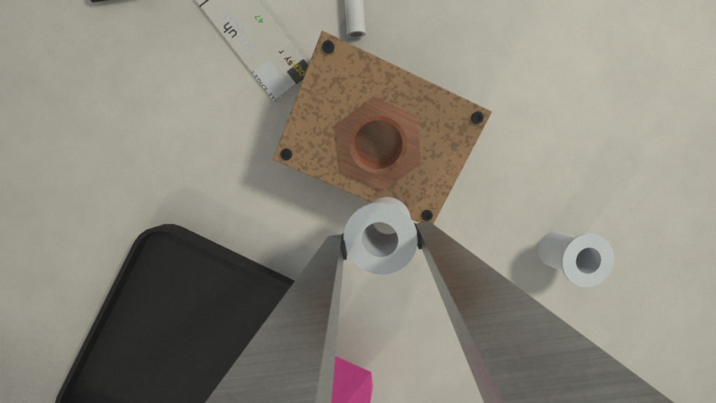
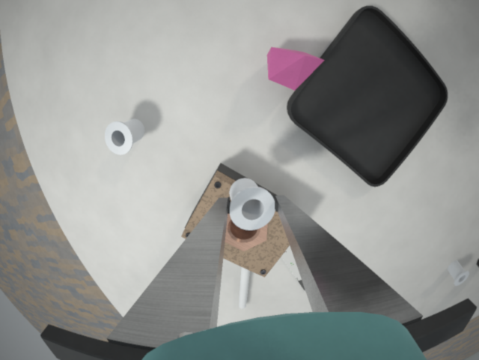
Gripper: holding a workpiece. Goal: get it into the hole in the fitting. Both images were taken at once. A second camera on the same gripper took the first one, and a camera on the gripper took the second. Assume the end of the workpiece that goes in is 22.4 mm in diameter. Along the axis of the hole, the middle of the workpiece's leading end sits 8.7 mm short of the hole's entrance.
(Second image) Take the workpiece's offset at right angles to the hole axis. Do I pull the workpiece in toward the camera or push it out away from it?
Push it out away from the camera, 35 mm.
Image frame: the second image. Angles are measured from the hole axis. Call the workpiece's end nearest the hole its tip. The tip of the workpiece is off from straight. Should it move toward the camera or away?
away
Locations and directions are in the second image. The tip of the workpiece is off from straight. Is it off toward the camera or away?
toward
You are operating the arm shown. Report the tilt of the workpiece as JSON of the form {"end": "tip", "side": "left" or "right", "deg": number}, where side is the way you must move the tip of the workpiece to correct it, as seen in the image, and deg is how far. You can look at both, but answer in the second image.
{"end": "tip", "side": "right", "deg": 9}
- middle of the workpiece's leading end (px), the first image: [387, 219]
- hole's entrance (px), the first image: [378, 145]
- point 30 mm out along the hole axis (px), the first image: [382, 153]
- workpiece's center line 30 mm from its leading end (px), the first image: [380, 238]
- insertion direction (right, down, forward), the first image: [0.00, -0.26, 0.96]
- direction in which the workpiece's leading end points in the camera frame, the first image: [0.17, -0.22, 0.96]
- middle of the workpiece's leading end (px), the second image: [244, 192]
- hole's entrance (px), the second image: [244, 228]
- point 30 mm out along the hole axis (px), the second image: [244, 246]
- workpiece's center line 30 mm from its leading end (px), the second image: [252, 208]
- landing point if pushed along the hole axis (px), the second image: [243, 188]
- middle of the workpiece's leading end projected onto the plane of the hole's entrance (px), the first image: [386, 214]
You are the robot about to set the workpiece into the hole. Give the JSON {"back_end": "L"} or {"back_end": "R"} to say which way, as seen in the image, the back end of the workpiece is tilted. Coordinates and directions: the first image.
{"back_end": "L"}
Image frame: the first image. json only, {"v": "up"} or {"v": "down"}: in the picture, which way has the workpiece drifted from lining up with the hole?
{"v": "down"}
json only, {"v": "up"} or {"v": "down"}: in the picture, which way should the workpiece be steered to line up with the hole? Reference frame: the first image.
{"v": "up"}
